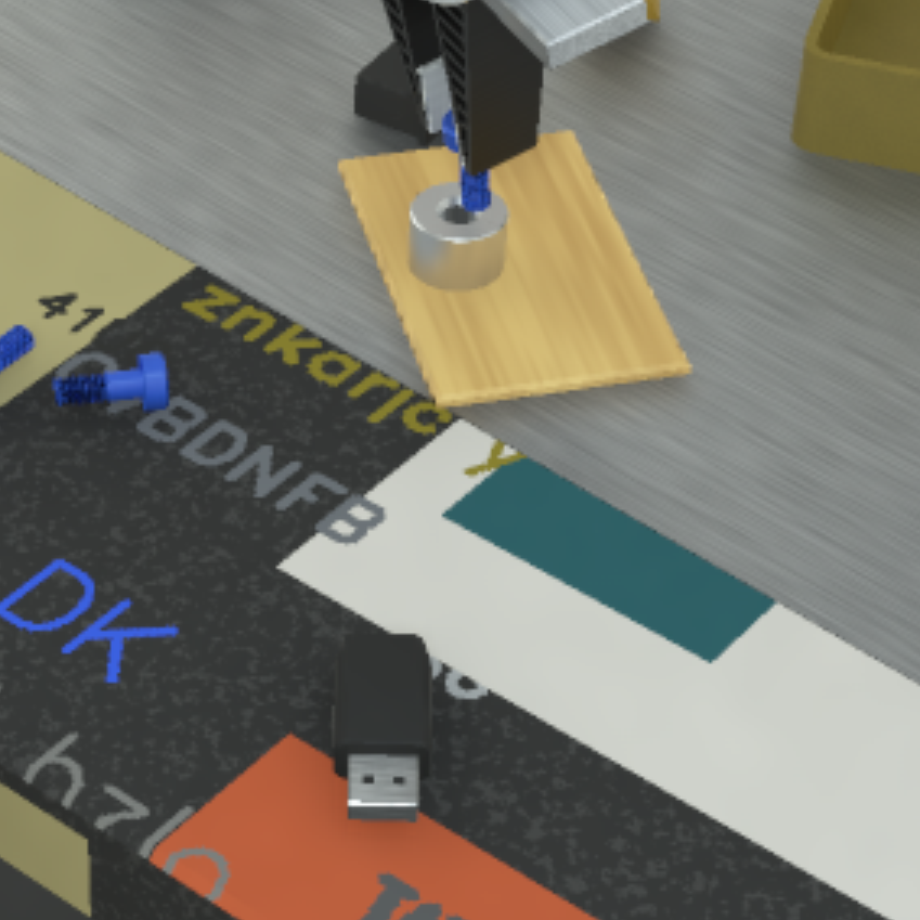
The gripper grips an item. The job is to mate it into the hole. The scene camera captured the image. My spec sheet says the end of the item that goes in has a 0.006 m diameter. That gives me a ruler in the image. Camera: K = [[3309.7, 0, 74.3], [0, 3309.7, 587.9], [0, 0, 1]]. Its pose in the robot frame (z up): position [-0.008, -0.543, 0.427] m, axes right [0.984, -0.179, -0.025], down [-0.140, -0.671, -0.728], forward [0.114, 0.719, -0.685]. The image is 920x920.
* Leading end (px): (476, 203)
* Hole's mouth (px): (459, 210)
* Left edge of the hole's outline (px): (442, 209)
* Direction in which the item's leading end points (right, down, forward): [0.14, 0.68, 0.72]
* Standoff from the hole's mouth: 5 mm
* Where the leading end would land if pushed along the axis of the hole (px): (475, 222)
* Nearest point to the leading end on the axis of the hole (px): (460, 191)
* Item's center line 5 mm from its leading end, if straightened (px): (477, 183)

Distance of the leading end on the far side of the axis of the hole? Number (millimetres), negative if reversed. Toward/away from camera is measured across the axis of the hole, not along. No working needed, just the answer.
-4

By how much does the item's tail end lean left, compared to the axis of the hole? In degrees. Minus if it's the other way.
6

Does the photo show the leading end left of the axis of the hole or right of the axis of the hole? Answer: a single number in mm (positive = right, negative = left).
3

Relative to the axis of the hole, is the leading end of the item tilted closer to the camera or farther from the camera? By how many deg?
Unclear from this view: somewhere between 9° closer and 23° farther. I'd look again from closer, or from another side.

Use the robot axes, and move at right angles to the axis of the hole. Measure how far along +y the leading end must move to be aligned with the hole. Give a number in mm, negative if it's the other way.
5

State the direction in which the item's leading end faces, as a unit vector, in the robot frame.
[0.12, 0.03, -0.99]

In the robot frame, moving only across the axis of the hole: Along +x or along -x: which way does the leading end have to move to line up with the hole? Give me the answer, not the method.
-x

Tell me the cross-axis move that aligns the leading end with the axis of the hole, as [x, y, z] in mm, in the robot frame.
[-2.1, 4.6, 0.0]
